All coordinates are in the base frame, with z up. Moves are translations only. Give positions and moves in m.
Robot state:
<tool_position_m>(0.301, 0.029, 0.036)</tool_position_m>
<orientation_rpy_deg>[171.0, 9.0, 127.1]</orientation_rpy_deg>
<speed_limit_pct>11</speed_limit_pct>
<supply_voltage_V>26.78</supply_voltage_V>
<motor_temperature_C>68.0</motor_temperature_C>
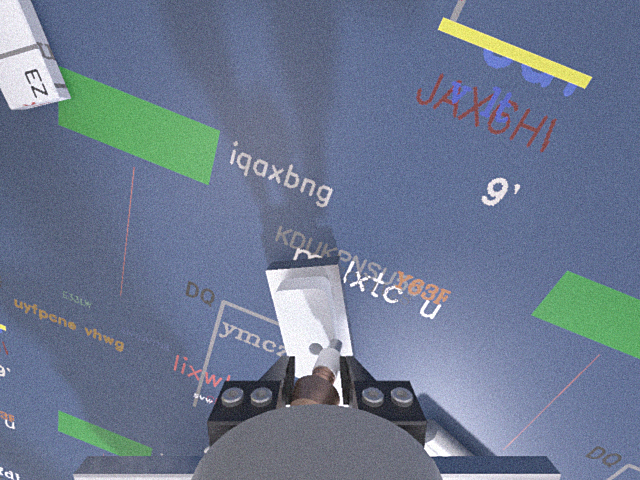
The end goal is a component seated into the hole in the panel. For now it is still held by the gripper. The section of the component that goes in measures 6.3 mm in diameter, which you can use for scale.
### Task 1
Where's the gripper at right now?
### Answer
(0.301, 0.029, 0.036)

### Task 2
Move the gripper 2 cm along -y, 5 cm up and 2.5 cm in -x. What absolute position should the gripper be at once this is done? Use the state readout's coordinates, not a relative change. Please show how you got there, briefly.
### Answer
Now at (0.301, 0.029, 0.036)
Move by (-0.025, -0.020, 0.050)
x: 0.301 - 0.025 = 0.276
y: 0.029 - 0.020 = 0.009
z: 0.036 + 0.050 = 0.086
Answer: (0.276, 0.009, 0.086)

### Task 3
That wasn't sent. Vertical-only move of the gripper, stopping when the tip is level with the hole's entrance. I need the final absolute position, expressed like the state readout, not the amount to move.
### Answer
(0.301, 0.029, 0.035)
